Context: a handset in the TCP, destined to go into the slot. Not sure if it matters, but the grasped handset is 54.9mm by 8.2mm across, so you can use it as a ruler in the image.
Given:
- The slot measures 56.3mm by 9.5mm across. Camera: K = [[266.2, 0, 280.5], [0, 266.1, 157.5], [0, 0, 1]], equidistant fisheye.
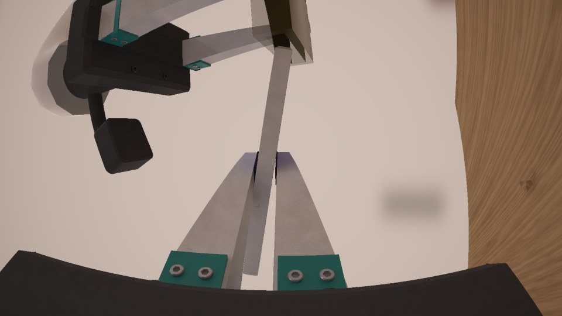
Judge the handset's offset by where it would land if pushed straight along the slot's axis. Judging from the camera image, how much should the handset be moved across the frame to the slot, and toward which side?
3.1 mm toward the right
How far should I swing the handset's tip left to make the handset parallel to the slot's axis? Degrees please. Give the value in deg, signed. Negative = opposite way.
13.8
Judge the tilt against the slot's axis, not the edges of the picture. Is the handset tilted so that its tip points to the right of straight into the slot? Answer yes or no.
yes
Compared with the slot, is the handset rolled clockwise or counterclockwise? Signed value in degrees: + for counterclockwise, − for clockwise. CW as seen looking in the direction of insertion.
-15.3
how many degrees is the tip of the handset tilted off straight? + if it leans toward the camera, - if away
+3.4°
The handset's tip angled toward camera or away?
toward
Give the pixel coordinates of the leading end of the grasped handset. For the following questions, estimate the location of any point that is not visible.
[284, 58]
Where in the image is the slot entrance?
[288, 51]
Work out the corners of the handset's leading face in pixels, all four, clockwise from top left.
[278, 45], [289, 47], [287, 67], [279, 66]
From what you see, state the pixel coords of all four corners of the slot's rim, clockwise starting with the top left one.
[264, 36], [284, 33], [305, 62], [291, 64]
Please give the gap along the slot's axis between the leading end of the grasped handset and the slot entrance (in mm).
3.6 mm
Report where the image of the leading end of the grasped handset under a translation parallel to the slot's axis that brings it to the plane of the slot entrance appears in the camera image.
[283, 52]
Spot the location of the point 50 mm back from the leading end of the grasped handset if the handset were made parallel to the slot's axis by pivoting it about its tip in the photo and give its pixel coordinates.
[291, 146]
